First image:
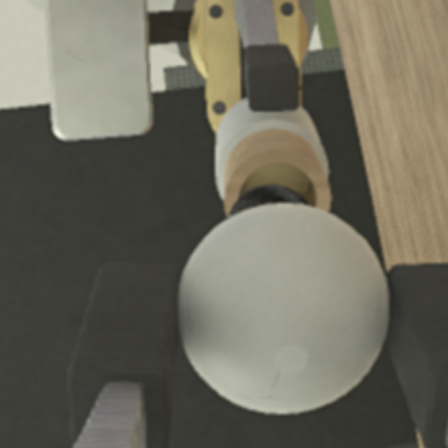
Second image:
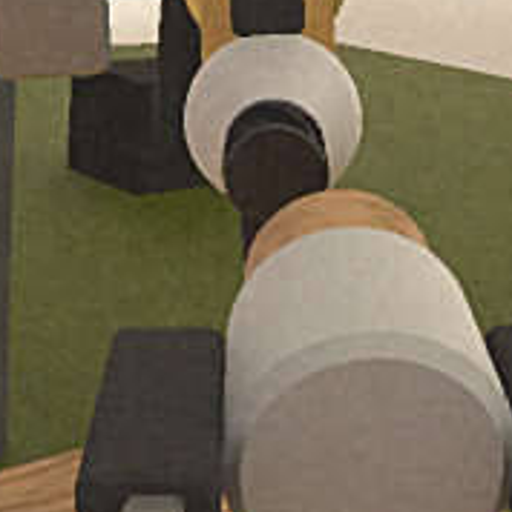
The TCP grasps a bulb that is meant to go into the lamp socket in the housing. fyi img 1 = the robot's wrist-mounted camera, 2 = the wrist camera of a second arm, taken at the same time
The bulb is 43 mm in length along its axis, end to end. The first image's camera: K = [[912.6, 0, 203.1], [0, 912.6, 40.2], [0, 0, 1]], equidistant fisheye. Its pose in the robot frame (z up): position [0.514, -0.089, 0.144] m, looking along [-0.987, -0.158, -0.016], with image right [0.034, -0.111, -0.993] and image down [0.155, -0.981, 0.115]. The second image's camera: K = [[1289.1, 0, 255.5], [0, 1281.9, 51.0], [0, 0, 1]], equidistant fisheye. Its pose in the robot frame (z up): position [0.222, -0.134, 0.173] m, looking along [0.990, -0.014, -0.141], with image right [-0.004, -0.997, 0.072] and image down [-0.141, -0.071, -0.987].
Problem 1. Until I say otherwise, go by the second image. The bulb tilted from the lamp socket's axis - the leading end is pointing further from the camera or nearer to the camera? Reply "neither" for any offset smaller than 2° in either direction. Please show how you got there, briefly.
Leading end at (275, 176)
30 mm back along its center line: (272, 119)
If it were straight, that would be at (272, 119)
The difference has a component of 0.0 px further from the camera
At about 6.45 px/mm, that's 0.0 / 6.45 = 0.0 mm
Its rear end leans asin(0.0 / 30) = 0° that way
Answer: neither

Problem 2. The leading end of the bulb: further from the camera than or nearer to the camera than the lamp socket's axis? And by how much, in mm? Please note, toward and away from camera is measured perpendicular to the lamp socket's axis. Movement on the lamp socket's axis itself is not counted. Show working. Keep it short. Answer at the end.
The second image: leading end at (275, 176), lamp socket at (339, 279)
The first image: leading end at (270, 223), lamp socket at (277, 200)
Let g be the gap along the axis, d the offset away from the second image's camera, and s the offset to the right in the second image
s ≈ -5.9 mm
In the second image it looks 14.3 mm out along the axis: 0.37 g - 0.93 d - 0.06 s = 14.3
In the first image it looks 3.4 mm out along the axis: 0.34 g + 0.26 d + 0.91 s = 3.4
Solving: g = 28.6 mm, d = -3.6 mm
Answer: nearer, 3.6 mm
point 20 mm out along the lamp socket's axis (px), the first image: (285, 239)
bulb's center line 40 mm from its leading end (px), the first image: (288, 345)
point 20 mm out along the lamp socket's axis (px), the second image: (329, 220)
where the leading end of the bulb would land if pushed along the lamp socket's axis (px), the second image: (279, 254)
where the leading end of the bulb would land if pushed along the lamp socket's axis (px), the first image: (261, 169)
